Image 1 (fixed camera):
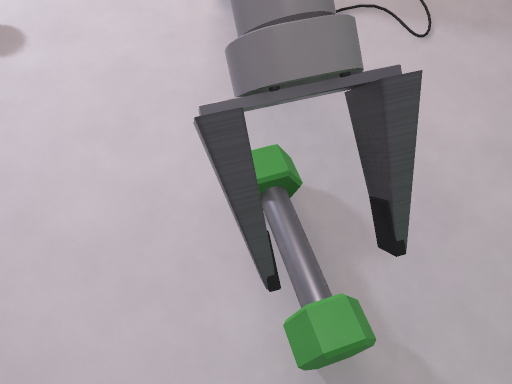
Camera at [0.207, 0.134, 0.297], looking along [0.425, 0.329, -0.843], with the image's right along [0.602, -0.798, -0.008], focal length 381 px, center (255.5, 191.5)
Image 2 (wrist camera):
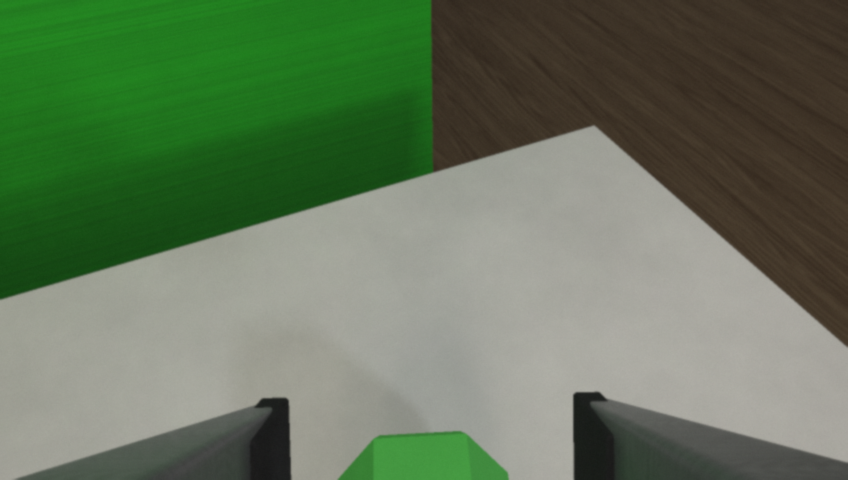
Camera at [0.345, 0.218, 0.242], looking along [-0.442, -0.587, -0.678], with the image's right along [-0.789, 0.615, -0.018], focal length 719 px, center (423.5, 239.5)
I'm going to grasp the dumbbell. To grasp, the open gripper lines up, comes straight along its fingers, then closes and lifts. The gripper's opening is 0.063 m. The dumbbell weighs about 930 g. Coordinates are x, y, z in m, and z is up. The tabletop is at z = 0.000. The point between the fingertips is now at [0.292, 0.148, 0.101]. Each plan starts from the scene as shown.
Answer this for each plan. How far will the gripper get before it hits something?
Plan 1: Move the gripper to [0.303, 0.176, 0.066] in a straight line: All the way
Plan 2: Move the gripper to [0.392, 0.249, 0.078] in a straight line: All the way
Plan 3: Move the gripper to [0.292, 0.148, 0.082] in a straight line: All the way
